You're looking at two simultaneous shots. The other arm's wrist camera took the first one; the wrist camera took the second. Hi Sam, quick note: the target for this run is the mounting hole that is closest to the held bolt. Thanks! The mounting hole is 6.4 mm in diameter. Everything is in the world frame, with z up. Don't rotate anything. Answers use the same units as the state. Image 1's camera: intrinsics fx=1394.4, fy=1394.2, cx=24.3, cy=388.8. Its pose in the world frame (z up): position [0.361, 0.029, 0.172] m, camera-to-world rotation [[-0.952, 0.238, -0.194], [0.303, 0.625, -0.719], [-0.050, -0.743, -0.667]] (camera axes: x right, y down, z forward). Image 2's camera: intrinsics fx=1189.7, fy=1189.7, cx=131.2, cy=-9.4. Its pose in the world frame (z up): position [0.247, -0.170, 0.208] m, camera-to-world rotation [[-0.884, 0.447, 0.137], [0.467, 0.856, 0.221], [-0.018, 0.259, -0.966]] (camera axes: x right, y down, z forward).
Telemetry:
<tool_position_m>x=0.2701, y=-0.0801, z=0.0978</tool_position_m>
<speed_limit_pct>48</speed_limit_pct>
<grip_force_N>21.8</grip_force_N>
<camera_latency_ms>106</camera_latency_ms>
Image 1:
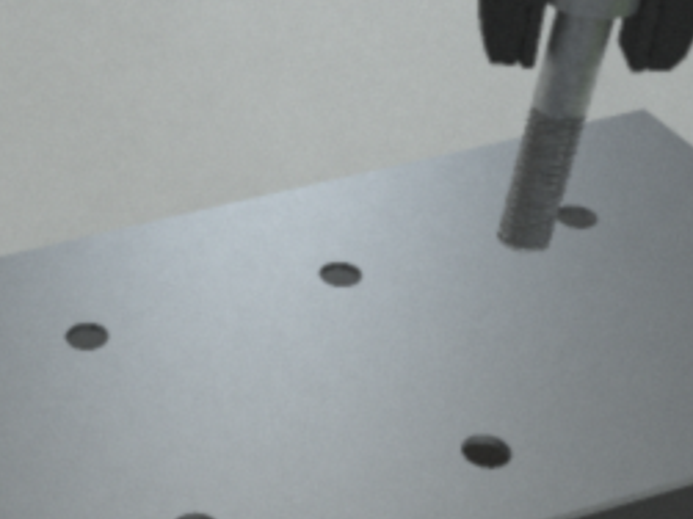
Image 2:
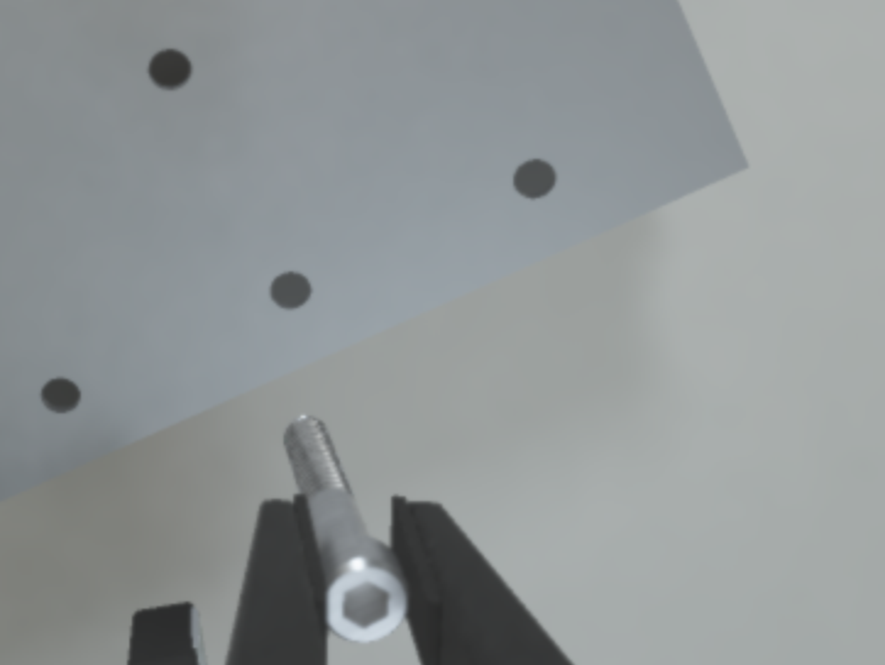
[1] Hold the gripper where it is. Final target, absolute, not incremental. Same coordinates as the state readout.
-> x=0.2701, y=-0.0801, z=0.0978
